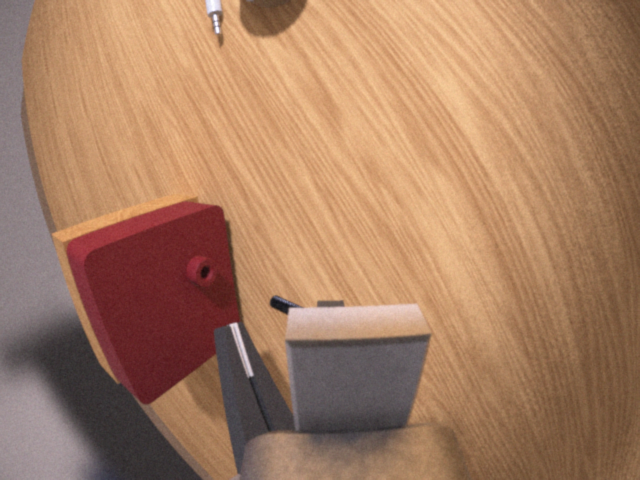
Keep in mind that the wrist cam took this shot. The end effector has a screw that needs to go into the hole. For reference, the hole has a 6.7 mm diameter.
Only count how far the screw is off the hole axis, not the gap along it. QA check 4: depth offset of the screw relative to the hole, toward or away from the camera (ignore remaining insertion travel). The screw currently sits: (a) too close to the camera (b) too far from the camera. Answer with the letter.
b
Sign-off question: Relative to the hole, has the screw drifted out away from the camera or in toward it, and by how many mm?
Out away from the camera, 1.9 mm
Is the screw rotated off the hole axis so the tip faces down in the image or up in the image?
up
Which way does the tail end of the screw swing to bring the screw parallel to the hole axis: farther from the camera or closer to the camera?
farther
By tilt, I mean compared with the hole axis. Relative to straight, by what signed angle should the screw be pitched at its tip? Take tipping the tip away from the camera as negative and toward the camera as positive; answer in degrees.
+9°
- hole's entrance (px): [206, 273]
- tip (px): [274, 301]
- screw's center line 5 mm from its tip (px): [282, 305]
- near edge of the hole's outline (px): [202, 271]
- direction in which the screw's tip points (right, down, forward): [-0.77, -0.19, 0.61]
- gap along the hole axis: 0.0438 m
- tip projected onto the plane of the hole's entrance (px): [207, 278]
